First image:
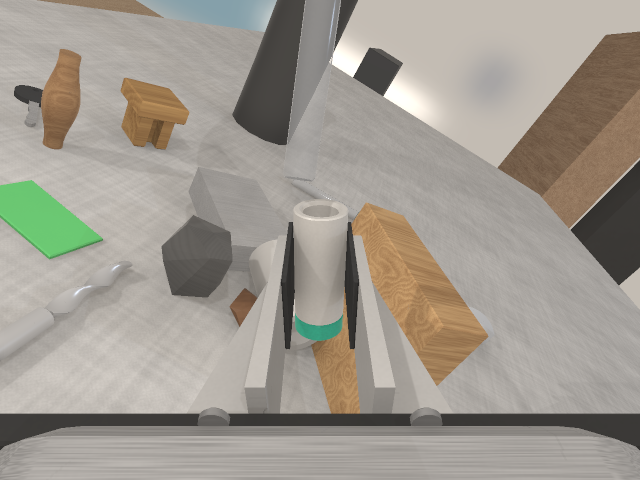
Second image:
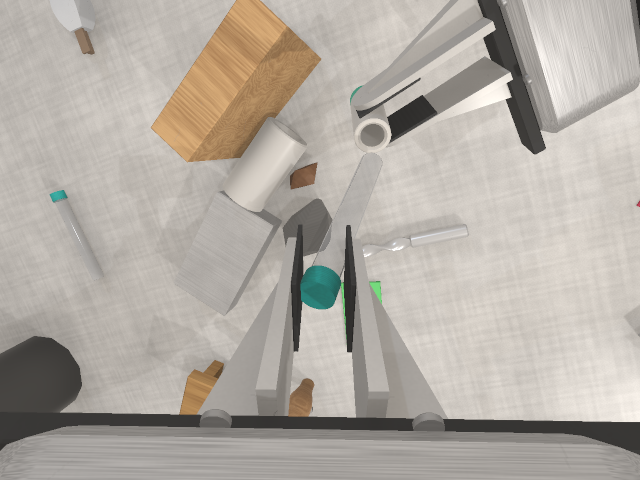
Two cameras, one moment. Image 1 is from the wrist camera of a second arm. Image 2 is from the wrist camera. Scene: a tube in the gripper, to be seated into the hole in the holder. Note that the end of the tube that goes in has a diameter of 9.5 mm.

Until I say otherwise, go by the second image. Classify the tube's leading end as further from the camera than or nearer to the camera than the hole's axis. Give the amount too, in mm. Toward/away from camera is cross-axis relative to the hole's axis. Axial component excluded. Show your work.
The second image: leading end at [372, 161], hole at [372, 136]
The first image: leading end at [298, 178], hole at [320, 208]
Let g be the gap along the axis, d the offset away from the second image's camera, and s the offset to the right in the second image
s ≈ -2.2 mm
In the second image it looks 10.1 mm out along the axis: 0.43 g + 0.9 d + 0.01 s = 10.1
In the first image it looks 8.5 mm out along the axis: 0.92 g + 0.12 d - 0.36 s = 8.5
Solving: g = 7.4 mm, d = 7.7 mm
Answer: further, 7.7 mm
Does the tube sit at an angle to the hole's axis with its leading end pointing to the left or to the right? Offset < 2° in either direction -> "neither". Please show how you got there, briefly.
Leading end at [372, 161]
50 mm back along its center line: [342, 232]
If it were straight, that would be at [384, 233]
The difference has a component of 41.4 px to the left
At about 2.99 px/mm, that's 41.4 / 2.99 = 13.8 mm
Its tail end leans asin(13.8 / 50) = 16° that way, so its leading end points to the right
Answer: right
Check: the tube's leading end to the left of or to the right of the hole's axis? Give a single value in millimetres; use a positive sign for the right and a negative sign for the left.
-2.2
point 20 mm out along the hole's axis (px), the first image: [322, 139]
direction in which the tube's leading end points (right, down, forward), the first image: [-0.15, 0.97, 0.22]
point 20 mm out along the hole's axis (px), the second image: [377, 158]
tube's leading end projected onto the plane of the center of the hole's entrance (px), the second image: [370, 153]
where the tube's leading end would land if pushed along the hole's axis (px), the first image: [298, 202]
